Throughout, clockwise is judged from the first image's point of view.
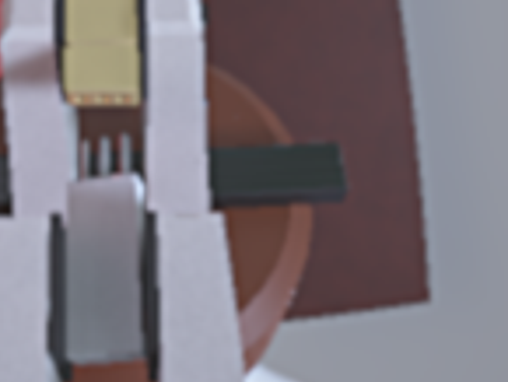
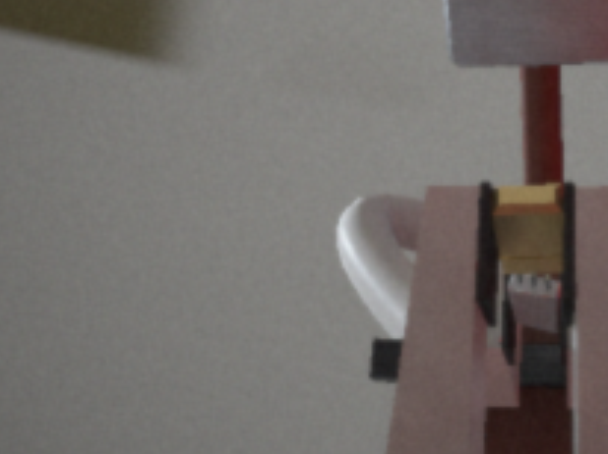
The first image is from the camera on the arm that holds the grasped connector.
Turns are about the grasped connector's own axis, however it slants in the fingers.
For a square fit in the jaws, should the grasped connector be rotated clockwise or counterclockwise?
Clockwise
